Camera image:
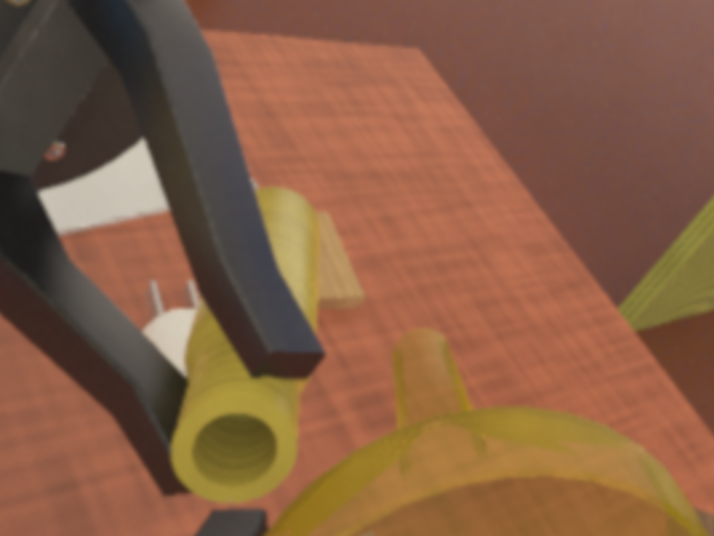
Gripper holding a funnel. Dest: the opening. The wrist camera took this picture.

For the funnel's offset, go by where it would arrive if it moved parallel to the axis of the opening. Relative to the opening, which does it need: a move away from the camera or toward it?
away
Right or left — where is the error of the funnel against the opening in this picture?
Right
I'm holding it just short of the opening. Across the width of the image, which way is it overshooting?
To the right.
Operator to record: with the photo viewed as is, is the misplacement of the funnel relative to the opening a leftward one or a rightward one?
Rightward
